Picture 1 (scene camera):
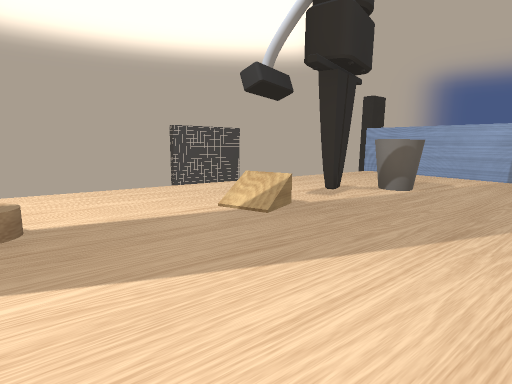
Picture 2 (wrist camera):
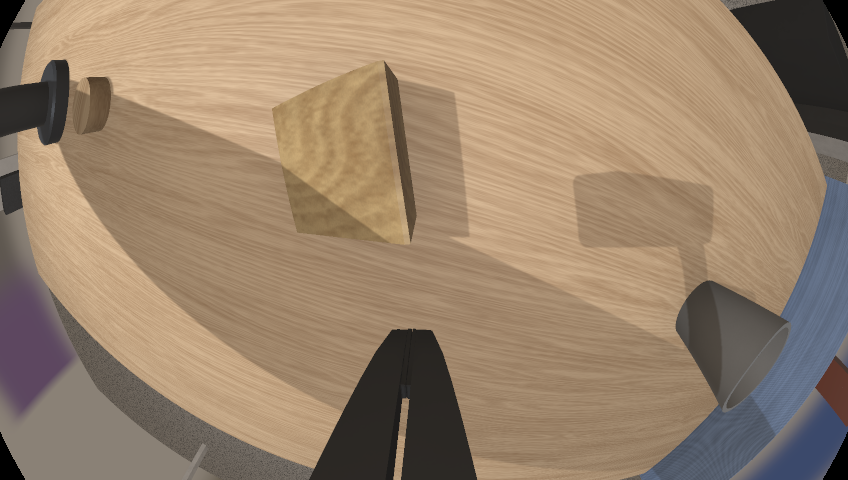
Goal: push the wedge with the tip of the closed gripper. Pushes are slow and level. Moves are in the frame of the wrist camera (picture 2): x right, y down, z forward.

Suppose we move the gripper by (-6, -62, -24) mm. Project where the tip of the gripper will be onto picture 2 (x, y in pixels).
(394, 184)

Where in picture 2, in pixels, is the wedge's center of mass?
(352, 157)

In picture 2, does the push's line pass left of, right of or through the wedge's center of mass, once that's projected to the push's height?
Right of it

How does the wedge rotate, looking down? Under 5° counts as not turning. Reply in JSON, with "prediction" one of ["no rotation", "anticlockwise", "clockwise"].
{"prediction": "anticlockwise"}
